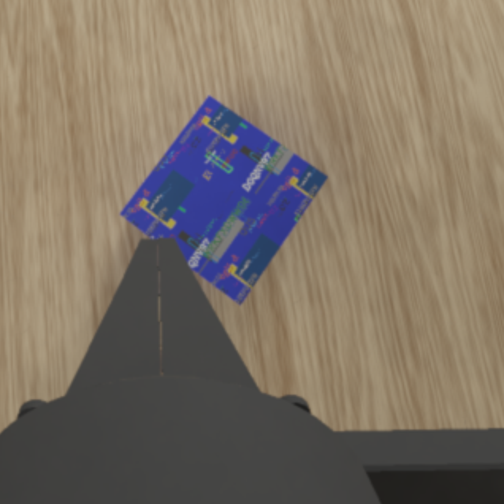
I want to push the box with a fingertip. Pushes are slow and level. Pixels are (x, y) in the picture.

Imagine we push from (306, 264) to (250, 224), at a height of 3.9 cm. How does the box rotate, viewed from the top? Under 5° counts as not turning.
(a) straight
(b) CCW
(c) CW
a
